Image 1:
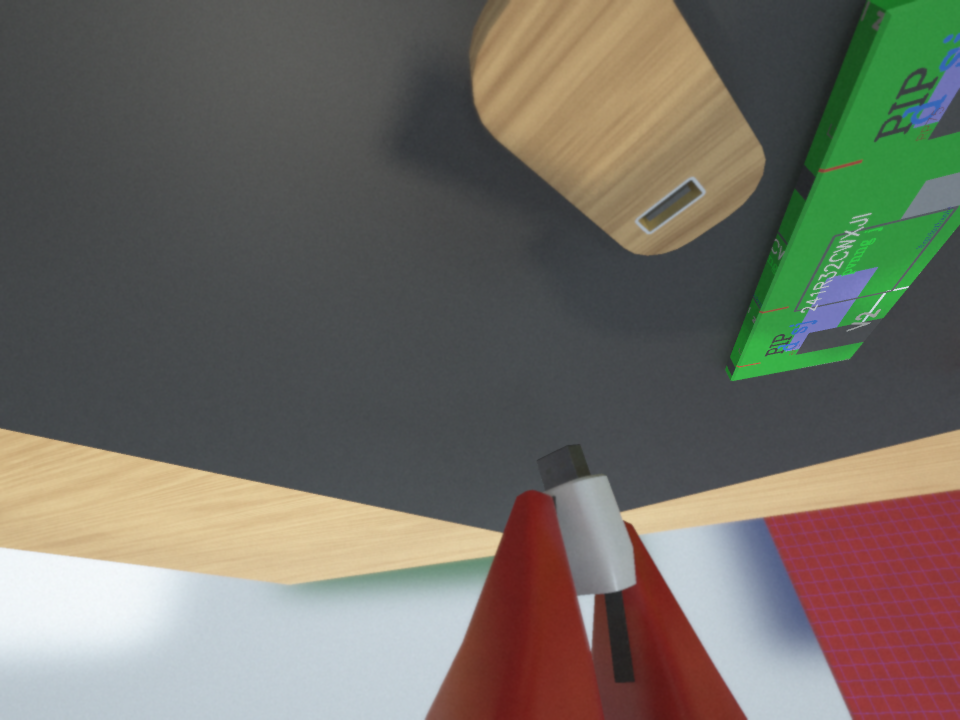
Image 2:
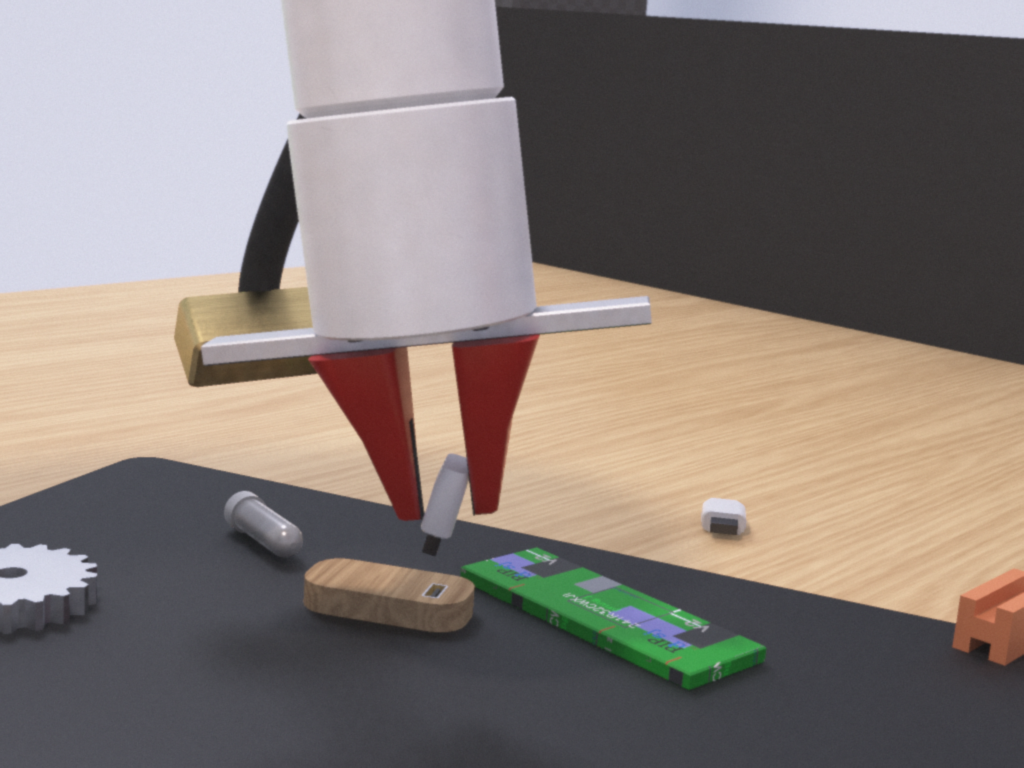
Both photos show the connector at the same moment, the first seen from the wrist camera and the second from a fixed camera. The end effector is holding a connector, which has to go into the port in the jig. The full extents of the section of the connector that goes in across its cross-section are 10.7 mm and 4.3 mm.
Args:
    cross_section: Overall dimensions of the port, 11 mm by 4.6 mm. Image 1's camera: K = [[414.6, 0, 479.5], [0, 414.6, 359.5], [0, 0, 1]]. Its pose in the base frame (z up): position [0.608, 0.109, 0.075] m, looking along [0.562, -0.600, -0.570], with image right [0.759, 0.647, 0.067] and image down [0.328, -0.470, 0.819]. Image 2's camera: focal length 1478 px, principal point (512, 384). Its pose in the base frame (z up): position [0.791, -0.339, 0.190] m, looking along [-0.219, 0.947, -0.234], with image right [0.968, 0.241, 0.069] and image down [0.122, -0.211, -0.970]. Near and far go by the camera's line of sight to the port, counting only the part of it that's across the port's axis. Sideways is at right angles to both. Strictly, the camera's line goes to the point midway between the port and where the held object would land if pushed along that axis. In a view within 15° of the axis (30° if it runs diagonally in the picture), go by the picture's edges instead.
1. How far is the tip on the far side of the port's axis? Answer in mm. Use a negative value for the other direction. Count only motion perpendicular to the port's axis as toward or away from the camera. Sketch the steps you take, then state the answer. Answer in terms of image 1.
Image 1: tip at (557, 452), port at (669, 207)
Image 2: tip at (430, 547), port at (435, 590)
Let g be the gap along the axis, d the offset away from image 1's camera, and s the offset to the right in image 1
s ≈ -34.9 mm
In image 1 it looks 33.9 mm out along the axis: 0.69 g + 0.7 d + 0.2 s = 33.9
In image 2 it looks 12.4 mm out along the axis: 0.93 g - 0.24 d + 0.28 s = 12.4
Solving: g = 31.0 mm, d = 27.8 mm
=> 27.8
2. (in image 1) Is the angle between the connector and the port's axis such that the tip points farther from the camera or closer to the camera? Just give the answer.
closer
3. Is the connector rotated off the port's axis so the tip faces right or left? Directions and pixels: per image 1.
left
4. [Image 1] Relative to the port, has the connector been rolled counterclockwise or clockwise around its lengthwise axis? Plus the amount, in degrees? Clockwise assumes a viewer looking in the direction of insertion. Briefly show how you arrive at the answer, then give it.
Across its tip, its midline runs from (542, 459) to (573, 444)
Matched to the port, that would run from (539, 459) to (576, 444)
So it's rolled about 10° counterclockwise
=> counterclockwise, 10 degrees
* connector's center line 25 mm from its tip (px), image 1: (597, 574)
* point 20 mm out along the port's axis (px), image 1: (709, 282)
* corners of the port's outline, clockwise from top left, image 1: (637, 220), (691, 178), (703, 193), (649, 232)
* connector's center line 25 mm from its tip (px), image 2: (455, 471)
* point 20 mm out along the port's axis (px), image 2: (438, 533)
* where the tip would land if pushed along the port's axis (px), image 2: (425, 646)
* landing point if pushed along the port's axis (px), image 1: (537, 341)
